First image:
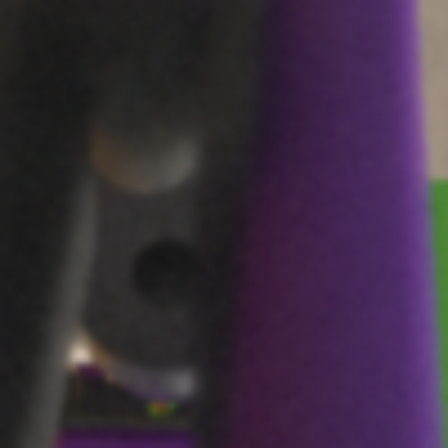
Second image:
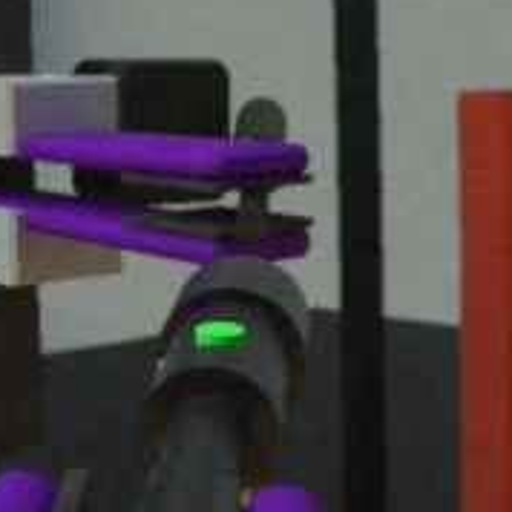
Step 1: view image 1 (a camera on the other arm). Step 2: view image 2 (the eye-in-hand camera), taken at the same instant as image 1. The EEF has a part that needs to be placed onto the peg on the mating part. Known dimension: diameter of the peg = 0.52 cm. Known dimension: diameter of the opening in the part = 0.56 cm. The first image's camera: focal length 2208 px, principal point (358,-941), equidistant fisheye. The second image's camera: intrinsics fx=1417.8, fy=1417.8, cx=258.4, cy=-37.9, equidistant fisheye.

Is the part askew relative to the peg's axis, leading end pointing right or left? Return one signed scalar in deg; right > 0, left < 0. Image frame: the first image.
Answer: -0.2
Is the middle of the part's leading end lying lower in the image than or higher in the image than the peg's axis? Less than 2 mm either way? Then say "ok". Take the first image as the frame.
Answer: ok
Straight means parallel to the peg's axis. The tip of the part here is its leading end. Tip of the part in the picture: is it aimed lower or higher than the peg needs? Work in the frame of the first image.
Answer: higher
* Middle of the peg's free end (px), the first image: (145,141)
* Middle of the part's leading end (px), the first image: (168,274)
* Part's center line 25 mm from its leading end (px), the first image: (165,316)
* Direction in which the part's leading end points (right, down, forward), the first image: [0.09, -0.65, -0.76]
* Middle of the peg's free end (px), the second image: (251,226)
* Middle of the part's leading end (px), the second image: (241,320)
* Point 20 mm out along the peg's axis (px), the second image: (248,253)
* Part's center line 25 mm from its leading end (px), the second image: (223,385)
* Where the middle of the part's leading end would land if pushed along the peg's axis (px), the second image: (252,215)
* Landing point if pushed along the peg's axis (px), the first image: (183,140)
